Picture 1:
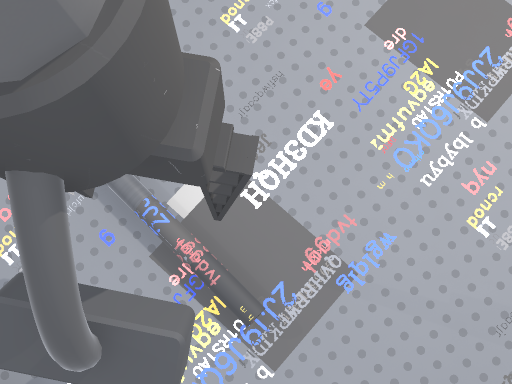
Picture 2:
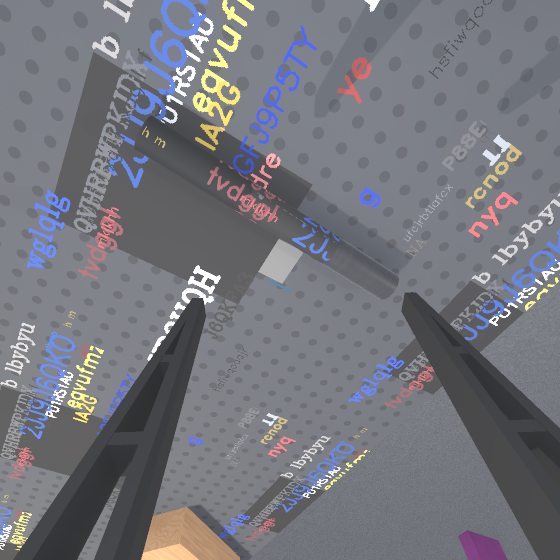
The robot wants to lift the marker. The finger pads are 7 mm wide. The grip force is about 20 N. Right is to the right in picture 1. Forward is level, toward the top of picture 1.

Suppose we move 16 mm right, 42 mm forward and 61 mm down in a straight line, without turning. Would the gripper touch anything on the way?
No
